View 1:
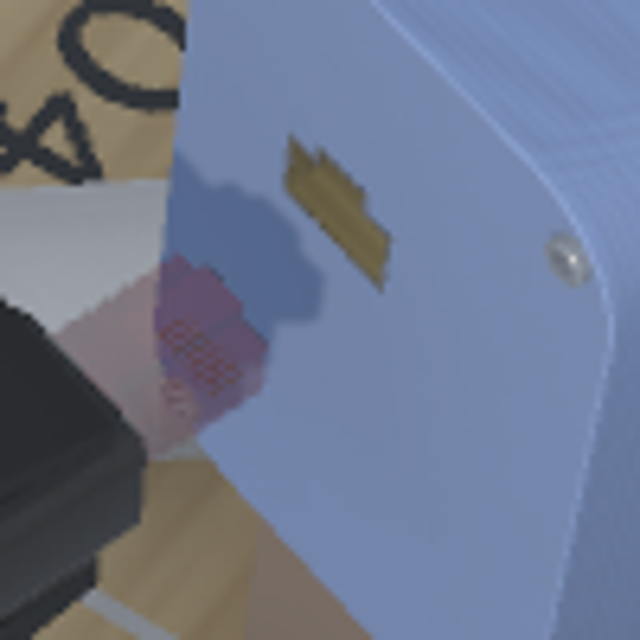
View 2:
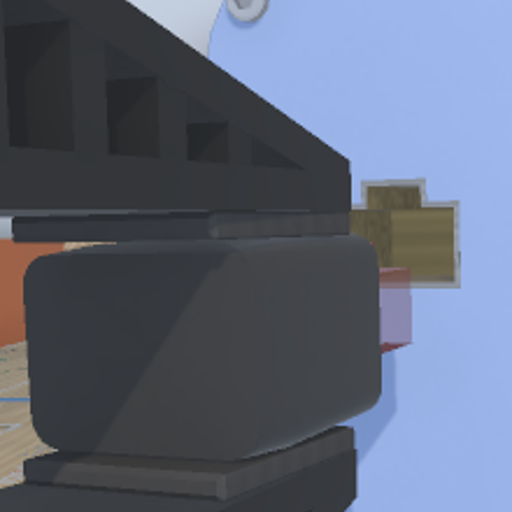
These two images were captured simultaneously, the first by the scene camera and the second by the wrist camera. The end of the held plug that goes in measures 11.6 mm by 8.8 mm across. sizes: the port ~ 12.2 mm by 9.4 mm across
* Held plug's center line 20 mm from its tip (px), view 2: [245, 329]
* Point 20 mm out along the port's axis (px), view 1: [146, 333]
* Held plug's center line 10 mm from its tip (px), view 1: [128, 381]
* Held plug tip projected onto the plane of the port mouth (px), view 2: [398, 296]
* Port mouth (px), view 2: [394, 245]
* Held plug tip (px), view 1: [223, 319]
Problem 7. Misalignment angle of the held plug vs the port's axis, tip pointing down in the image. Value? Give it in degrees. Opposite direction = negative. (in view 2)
-1
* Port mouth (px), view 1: [336, 212]
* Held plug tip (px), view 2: [351, 304]
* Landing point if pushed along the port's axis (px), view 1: [334, 249]
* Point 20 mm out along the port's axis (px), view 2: [306, 251]
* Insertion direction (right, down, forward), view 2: [0.40, -0.10, 0.91]
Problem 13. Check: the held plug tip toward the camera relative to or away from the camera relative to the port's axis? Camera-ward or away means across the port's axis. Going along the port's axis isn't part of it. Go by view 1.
Away
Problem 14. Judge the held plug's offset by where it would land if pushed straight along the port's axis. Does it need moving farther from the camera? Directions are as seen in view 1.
No.
